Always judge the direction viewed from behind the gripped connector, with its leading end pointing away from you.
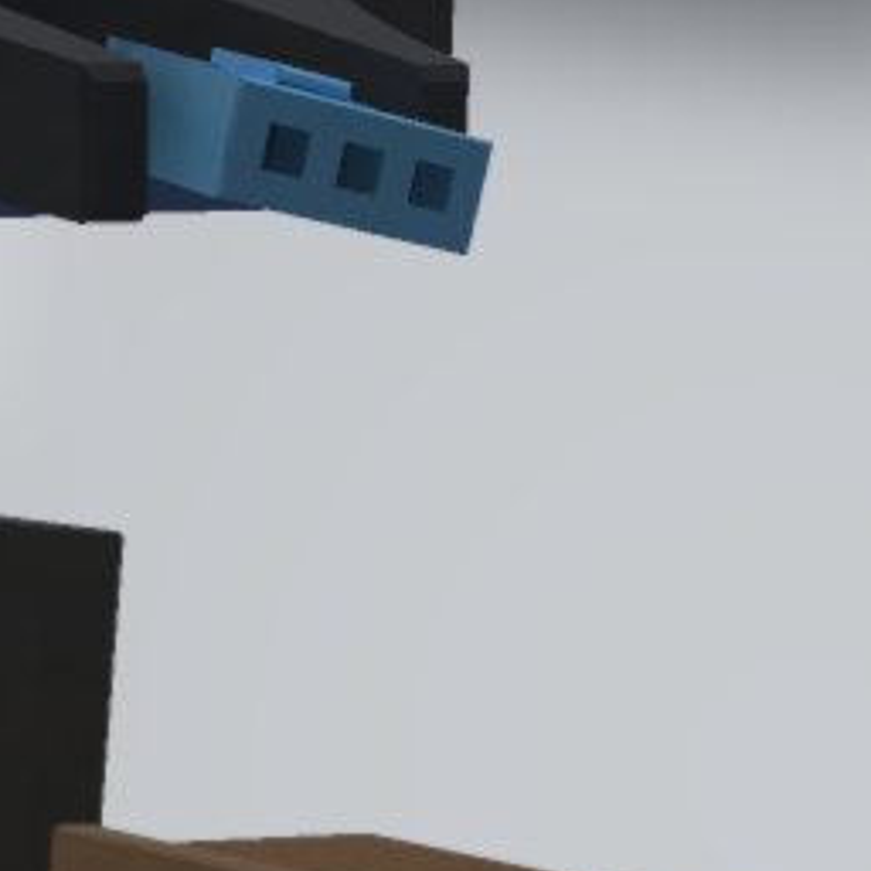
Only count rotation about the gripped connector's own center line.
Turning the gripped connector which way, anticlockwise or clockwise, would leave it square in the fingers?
clockwise
